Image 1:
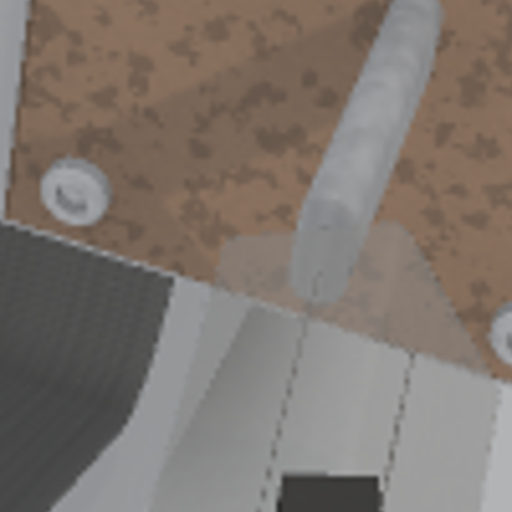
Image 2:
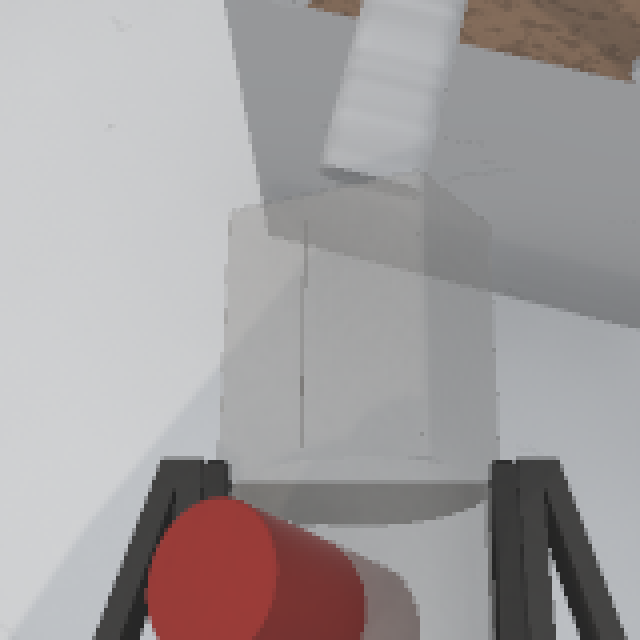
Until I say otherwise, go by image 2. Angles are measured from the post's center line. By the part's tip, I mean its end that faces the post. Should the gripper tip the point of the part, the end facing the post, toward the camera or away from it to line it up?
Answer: Toward the camera
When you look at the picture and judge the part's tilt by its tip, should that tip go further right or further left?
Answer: The tip should go further right.
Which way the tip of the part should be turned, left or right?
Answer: It should be turned to the right.
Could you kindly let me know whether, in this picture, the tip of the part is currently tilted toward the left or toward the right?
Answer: The tip is tilted toward the left.
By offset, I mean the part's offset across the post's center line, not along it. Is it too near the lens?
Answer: Yes
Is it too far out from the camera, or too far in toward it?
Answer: Too far in toward the camera, 3.6 mm.
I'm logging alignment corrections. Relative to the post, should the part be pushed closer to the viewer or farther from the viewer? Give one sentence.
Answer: It should be pushed farther from the viewer.
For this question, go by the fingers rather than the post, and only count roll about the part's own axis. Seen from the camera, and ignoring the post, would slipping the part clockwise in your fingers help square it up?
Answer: Yes
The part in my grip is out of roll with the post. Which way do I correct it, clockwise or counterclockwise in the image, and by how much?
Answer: Clockwise, by 28°.
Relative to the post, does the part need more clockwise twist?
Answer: Yes.
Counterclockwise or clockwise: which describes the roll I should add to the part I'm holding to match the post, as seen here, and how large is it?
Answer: Clockwise, 28°.
